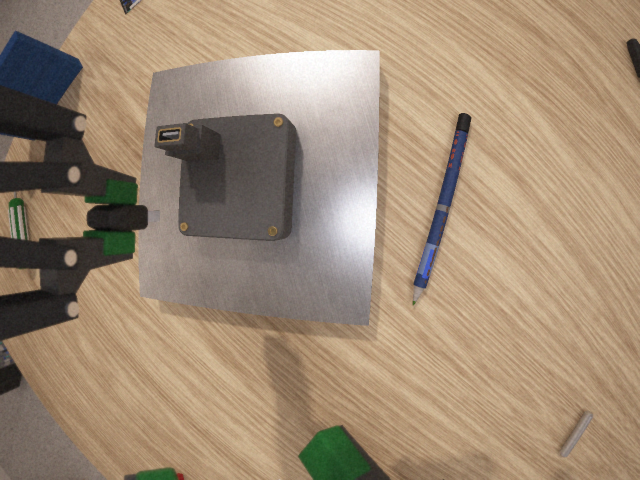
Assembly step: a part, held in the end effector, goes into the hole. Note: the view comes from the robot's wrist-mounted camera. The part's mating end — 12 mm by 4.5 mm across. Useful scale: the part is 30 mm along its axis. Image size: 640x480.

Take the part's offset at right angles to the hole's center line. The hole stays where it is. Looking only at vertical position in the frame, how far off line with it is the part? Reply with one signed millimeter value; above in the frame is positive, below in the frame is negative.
-37 mm
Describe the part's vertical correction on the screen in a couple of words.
Move it up
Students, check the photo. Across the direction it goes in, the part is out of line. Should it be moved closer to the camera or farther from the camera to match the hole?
Farther
